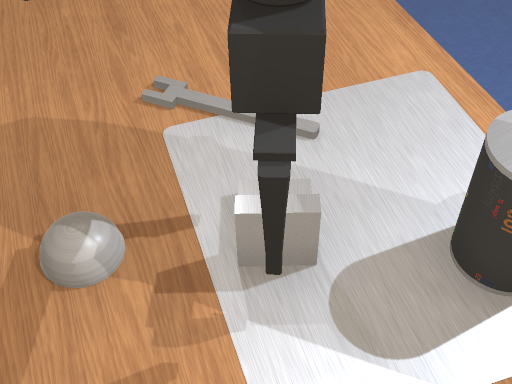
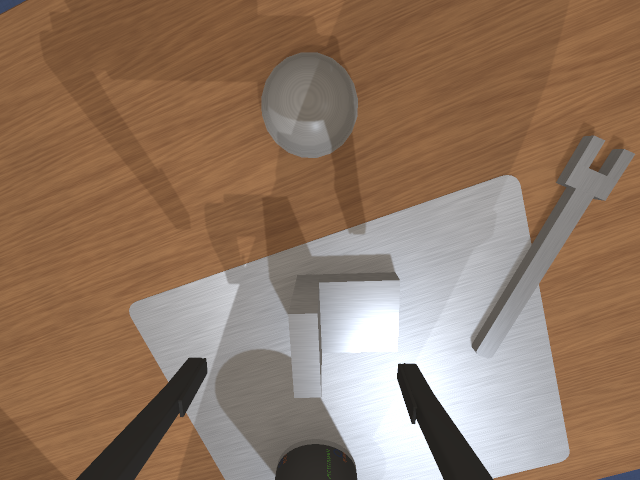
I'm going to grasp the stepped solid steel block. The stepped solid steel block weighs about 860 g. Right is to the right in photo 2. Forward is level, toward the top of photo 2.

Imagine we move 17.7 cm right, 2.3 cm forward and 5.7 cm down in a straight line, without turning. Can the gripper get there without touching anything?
No.
